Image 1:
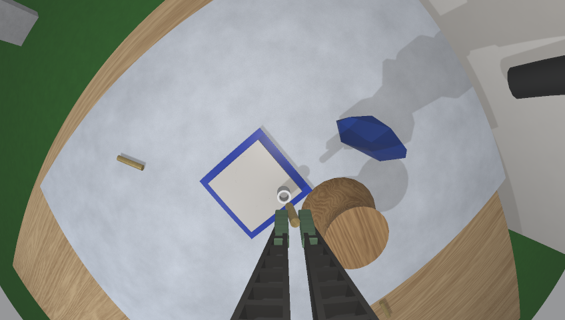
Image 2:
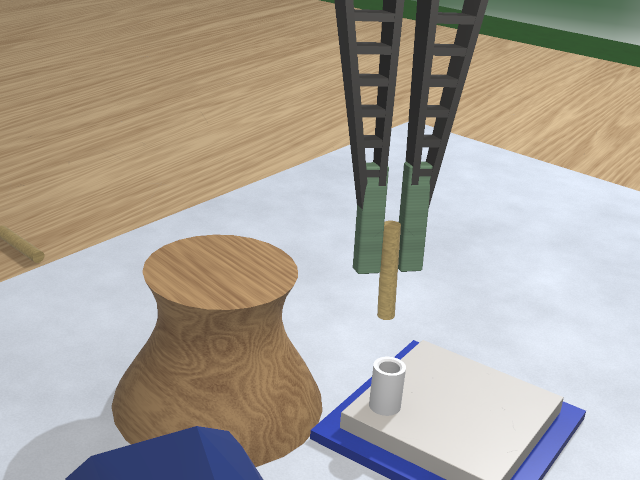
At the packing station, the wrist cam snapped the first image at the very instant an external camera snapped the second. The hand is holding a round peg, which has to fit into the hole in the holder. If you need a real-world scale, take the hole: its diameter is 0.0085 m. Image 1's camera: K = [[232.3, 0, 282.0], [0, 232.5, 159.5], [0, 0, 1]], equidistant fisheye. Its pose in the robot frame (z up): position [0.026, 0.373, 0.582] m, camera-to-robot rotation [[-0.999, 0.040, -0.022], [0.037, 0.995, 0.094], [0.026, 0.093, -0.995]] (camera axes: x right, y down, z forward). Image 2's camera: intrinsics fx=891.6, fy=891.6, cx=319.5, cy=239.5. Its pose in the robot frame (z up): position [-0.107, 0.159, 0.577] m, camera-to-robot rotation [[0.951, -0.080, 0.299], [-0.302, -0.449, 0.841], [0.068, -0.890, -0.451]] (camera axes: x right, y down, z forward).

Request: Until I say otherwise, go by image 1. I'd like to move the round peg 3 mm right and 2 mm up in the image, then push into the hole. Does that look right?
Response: Not yet. That move goes the wrong way. Tilt the round peg's back end 3.0° left, pivoting on its tip. Shift the round peg 3 mm left and 2 mm up in the image. Then slide it straight in.
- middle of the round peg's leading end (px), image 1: (289,206)
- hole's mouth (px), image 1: (284,197)
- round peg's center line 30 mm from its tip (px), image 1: (293,218)
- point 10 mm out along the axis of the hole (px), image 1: (284,199)
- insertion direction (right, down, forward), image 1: [-0.03, -0.09, 1.00]
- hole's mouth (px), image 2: (389,365)
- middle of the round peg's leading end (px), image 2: (386,315)
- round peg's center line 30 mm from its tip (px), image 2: (390,247)
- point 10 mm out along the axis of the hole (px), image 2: (392,344)
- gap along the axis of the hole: 23 mm
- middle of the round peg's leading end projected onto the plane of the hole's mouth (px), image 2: (380,363)
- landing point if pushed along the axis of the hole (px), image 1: (287,199)
